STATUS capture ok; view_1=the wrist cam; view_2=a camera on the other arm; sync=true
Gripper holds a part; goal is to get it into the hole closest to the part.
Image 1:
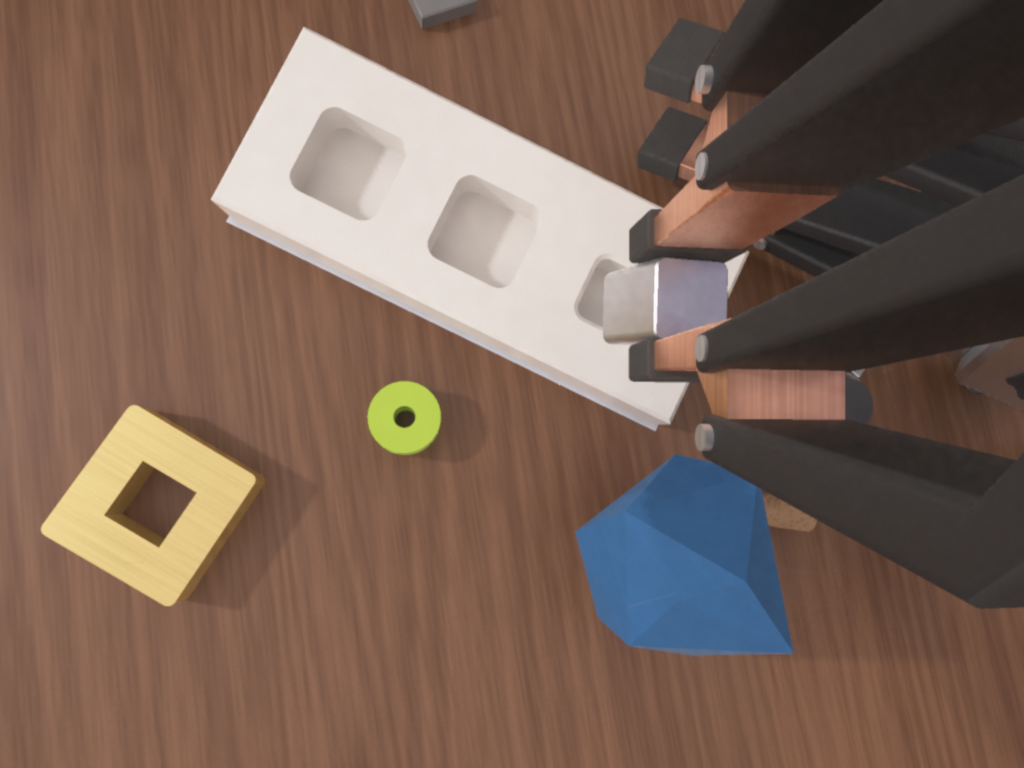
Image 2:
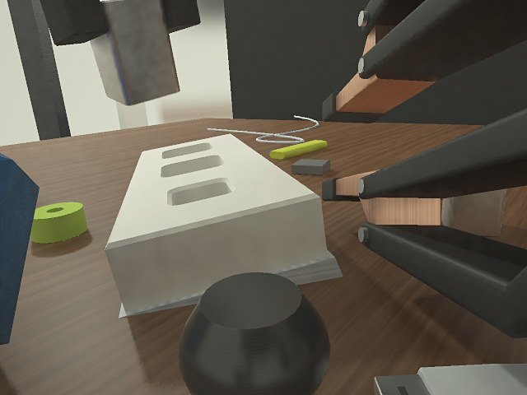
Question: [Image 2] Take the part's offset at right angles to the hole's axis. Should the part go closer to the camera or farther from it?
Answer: Farther

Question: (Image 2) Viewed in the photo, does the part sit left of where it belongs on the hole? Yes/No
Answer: Yes

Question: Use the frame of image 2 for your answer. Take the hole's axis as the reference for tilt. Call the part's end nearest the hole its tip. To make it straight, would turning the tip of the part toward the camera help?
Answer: Yes
